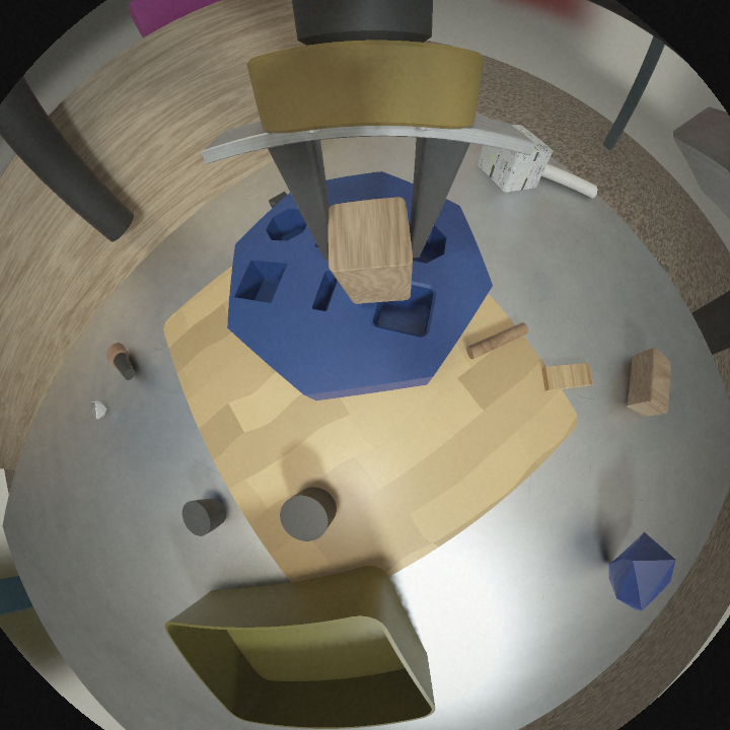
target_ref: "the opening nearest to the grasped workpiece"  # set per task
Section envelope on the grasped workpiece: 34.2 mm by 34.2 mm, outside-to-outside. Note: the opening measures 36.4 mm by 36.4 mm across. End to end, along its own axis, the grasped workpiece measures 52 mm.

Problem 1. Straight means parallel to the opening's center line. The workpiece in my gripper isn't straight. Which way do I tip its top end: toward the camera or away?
Away from the camera.
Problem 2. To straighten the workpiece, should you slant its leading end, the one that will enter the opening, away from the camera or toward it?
toward
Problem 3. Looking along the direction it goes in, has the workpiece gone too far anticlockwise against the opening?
Yes
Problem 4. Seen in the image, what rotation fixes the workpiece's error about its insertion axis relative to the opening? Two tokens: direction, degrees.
clockwise 16
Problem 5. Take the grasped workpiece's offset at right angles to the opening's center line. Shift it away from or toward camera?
Toward
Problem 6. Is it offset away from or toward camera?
Away
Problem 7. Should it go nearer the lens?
Yes
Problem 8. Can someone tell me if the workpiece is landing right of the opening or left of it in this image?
It's landing left of it.
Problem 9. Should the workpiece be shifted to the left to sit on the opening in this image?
No
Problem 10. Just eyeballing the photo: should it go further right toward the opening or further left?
It should go further right.
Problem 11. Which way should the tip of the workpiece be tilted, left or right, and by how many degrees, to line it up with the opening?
Left, 3 degrees
